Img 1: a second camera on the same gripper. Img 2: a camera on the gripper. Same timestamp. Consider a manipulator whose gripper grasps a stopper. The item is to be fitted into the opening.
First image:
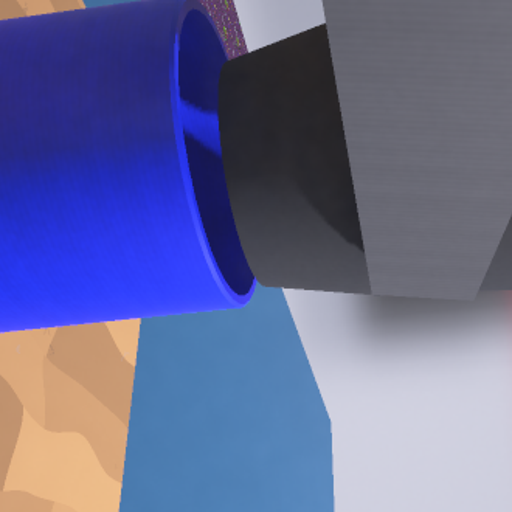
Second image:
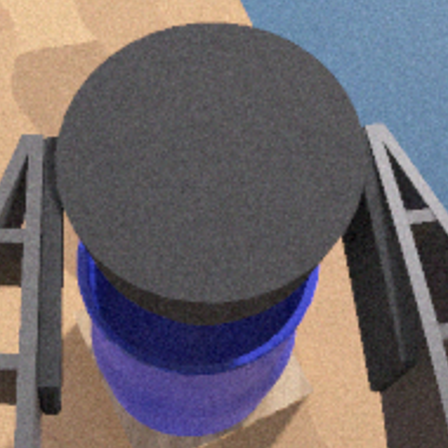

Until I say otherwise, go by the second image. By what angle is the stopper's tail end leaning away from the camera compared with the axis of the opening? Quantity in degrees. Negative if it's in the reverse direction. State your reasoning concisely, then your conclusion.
Leading end at (205, 237)
30 mm back along its center line: (211, 151)
If it were straight, that would be at (212, 148)
The difference has a component of 3.6 px towards the camera
At about 8.23 px/mm, that's 3.6 / 8.23 = 0.4 mm
Its tail end leans asin(0.4 / 30) = 1° that way, so its leading end points away from the camera
Answer: -1

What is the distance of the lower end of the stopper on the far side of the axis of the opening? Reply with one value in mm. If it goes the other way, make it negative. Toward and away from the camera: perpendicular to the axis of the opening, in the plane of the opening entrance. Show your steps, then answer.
The second image: leading end at (205, 237), opening at (198, 257)
The first image: leading end at (250, 178), opening at (225, 161)
Let g be the gap along the axis, d the offset away from the second image's camera, and s the offset to the right in the second image
s ≈ 0.8 mm
In the second image it looks 2.9 mm out along the axis: 0.3 g + 0.95 d - 0.01 s = 2.9
In the first image it looks 2.6 mm out along the axis: 0.97 g + 0.08 d - 0.21 s = 2.6
Solving: g = 2.7 mm, d = 2.2 mm
Answer: 2.2

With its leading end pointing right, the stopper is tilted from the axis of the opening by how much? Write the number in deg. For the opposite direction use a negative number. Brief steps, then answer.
Leading end at (205, 237)
30 mm back along its center line: (211, 151)
If it were straight, that would be at (212, 148)
The difference has a component of 1.1 px left
At about 9.2 px/mm, that's 1.1 / 9.2 = 0.1 mm
Its tail end leans asin(0.1 / 30) = 0° that way
Answer: 0

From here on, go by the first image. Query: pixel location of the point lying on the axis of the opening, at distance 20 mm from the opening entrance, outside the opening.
(391, 141)

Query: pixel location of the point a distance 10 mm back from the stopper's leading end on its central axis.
(332, 167)

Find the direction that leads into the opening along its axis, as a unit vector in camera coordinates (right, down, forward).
[-0.99, 0.10, 0.07]

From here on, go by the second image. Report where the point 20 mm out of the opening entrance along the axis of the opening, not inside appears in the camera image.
(201, 208)

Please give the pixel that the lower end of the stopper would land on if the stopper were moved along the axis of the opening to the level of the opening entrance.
(205, 243)

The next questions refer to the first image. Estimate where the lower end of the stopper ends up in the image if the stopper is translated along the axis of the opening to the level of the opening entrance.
(229, 181)

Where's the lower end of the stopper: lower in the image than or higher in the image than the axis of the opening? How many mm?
2.4 mm lower

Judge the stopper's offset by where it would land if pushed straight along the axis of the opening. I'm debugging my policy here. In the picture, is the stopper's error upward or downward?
Downward
